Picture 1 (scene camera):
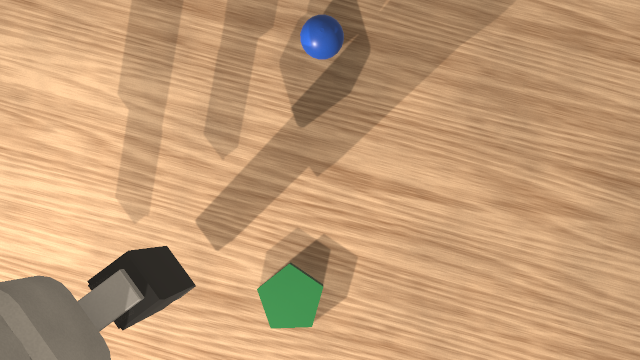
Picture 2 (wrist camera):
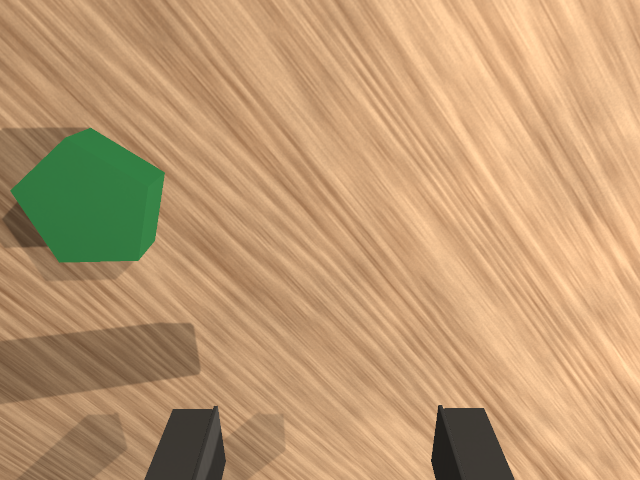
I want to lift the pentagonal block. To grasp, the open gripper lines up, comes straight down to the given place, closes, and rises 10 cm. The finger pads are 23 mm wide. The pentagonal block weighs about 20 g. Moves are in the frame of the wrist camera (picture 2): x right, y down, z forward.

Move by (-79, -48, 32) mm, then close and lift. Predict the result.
It's held firmly, and lifts cleanly.
